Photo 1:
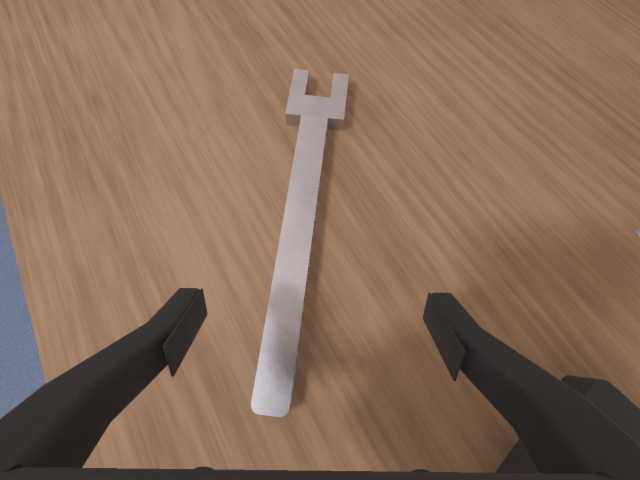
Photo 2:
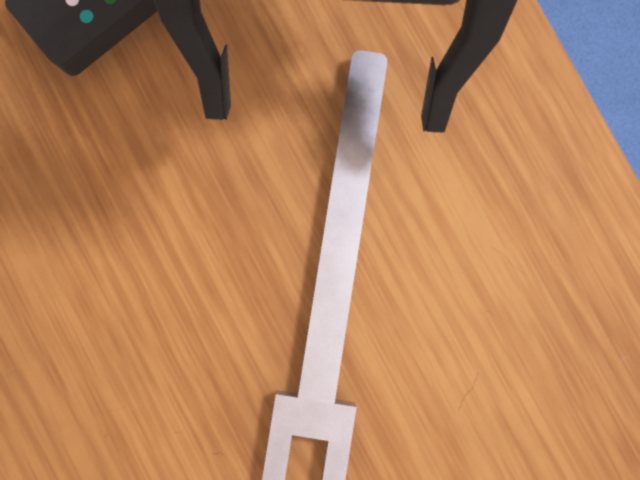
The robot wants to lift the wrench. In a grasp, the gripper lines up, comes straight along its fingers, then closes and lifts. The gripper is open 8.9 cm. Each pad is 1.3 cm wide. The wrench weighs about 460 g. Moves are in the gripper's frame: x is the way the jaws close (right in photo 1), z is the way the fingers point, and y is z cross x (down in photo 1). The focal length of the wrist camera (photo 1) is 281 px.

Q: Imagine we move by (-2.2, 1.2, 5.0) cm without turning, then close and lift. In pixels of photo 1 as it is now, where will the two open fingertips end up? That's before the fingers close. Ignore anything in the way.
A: (202, 263) and (354, 266)

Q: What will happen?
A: It swings in the fingers, since they grip too far from its center of mass.

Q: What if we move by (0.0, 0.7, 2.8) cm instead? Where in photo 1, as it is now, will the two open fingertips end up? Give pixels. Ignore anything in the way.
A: (228, 278) and (403, 281)

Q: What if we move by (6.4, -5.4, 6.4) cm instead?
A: (355, 146) and (521, 150)
